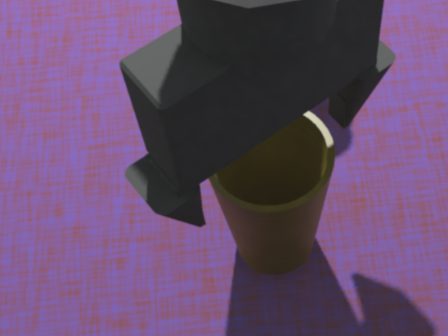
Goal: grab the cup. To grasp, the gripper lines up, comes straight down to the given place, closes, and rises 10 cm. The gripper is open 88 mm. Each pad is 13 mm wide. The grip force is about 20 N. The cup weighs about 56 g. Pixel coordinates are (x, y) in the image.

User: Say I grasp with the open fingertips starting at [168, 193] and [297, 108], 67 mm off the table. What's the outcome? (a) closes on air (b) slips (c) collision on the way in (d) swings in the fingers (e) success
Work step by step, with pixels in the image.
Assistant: Way in: clear.
The fingers overlap it by 30 mm from their tips.
They meet a corner or a slope.
That's too steep for friction to hold.
Answer: b
